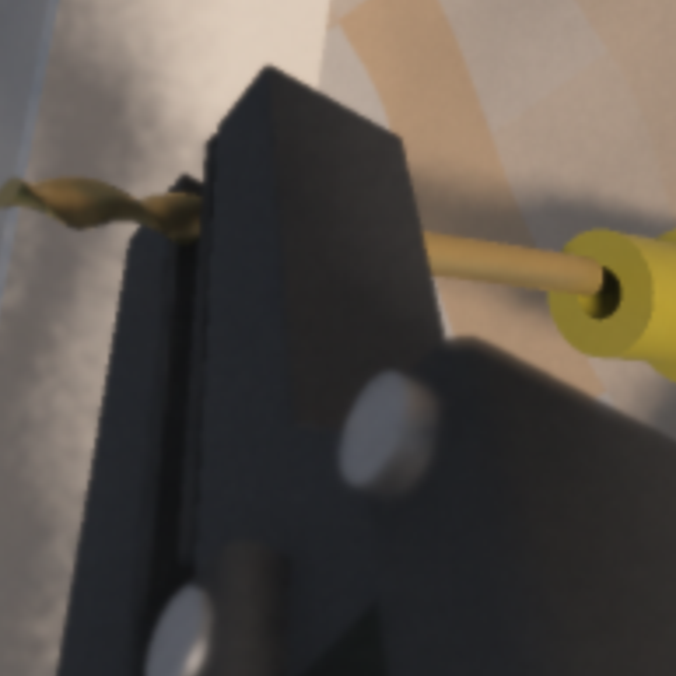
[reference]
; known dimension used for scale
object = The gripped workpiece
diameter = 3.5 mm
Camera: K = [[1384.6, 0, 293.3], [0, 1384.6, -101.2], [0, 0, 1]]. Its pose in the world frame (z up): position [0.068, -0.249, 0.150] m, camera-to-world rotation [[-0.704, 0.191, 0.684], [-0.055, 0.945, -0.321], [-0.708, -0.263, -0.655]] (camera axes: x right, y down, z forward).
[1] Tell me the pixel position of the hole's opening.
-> (599, 292)

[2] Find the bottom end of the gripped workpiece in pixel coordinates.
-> (589, 276)

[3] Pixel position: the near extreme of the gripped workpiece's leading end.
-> (605, 278)

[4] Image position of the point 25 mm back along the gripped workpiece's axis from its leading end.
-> (406, 250)

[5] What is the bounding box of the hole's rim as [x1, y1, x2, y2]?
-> [577, 266, 621, 319]

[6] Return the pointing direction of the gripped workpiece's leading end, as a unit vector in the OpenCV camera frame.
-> [0.74, 0.26, 0.63]

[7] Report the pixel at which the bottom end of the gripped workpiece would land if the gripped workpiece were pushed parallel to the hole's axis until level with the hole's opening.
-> (601, 278)

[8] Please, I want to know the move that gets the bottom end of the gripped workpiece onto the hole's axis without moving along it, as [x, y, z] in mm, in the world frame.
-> [0.3, 1.3, 0.0]

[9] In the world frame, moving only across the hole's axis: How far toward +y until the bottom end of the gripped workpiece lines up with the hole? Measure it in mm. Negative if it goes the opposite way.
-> 1.3

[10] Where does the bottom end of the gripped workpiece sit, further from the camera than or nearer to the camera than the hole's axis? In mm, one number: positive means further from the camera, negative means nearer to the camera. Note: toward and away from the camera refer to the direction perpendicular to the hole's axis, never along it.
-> -0.1

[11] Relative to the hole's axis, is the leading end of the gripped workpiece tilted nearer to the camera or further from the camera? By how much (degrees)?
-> 2° nearer

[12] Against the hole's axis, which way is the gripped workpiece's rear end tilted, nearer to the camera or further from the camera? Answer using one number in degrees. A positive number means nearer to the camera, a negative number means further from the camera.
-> -2

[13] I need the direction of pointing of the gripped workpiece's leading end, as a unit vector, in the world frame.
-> [-0.04, 0.00, -1.00]

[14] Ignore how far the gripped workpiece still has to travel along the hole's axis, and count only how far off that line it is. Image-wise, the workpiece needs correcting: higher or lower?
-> Lower

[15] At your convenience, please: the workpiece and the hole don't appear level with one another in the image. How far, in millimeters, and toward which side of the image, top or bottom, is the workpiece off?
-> Toward the top, 1.3 mm
